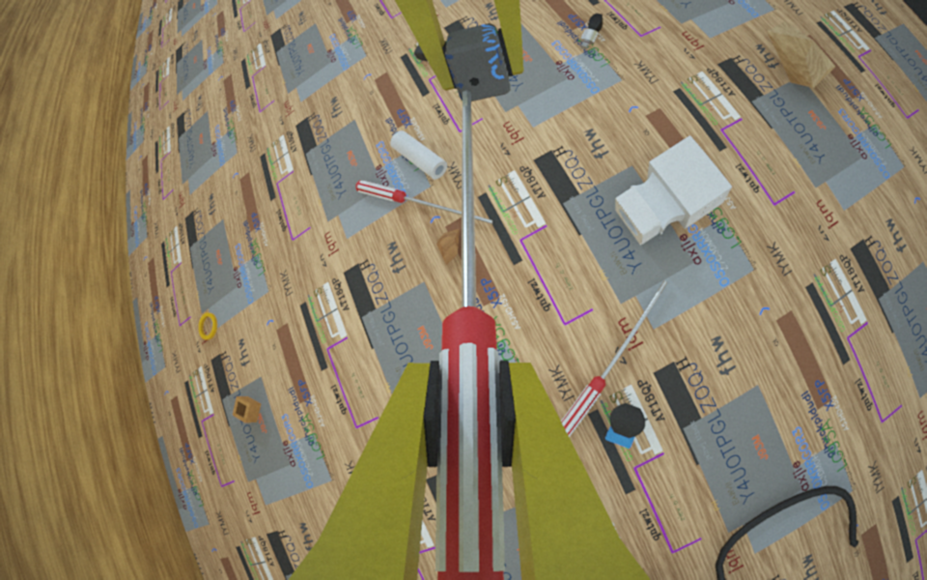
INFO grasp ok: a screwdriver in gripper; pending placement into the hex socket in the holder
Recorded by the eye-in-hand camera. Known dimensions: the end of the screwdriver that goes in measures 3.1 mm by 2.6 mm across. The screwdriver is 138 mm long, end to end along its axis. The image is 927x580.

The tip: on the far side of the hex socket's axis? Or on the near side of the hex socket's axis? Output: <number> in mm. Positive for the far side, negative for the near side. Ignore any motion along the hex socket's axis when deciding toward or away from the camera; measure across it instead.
2.2

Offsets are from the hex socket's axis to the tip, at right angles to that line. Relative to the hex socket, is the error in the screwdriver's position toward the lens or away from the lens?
Away from the lens

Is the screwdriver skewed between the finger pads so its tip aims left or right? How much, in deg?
0°

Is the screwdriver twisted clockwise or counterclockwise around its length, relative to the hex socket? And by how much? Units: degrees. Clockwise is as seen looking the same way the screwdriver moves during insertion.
Can't tell exactly from this view: somewhere between 38° clockwise and 8° clockwise. I'd look again from closer, or from another side.

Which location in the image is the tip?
(466, 93)

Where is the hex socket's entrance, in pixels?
(474, 81)

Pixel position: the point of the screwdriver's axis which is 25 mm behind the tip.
(467, 137)

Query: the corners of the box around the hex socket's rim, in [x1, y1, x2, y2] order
[469, 77, 479, 86]

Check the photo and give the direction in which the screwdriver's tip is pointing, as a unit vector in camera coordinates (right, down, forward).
[0.00, -0.82, 0.57]

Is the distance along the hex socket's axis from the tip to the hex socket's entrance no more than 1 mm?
no

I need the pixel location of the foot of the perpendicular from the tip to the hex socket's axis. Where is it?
(474, 87)

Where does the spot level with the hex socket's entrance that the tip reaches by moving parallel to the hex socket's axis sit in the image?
(466, 87)

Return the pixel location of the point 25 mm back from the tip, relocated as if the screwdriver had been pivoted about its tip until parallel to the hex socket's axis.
(467, 137)
